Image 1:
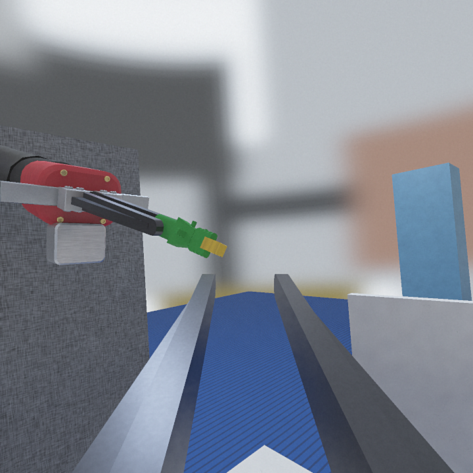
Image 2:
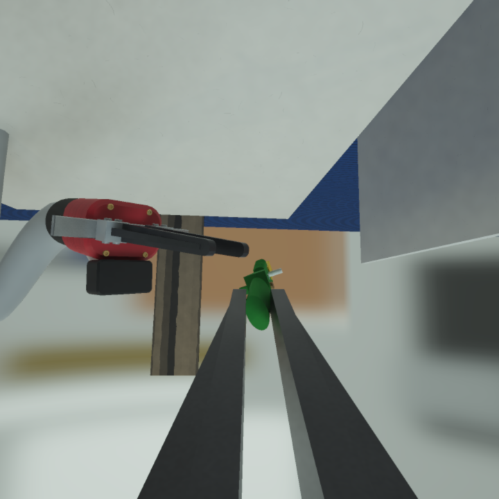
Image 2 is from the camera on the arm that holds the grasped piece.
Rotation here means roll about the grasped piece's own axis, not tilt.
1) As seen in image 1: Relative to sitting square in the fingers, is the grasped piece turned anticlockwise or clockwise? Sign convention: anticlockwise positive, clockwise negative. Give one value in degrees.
-20

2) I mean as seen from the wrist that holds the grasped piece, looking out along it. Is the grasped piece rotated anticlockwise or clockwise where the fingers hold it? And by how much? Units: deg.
20° anticlockwise

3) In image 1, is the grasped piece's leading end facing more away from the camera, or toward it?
Toward

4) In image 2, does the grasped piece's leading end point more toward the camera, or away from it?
Away
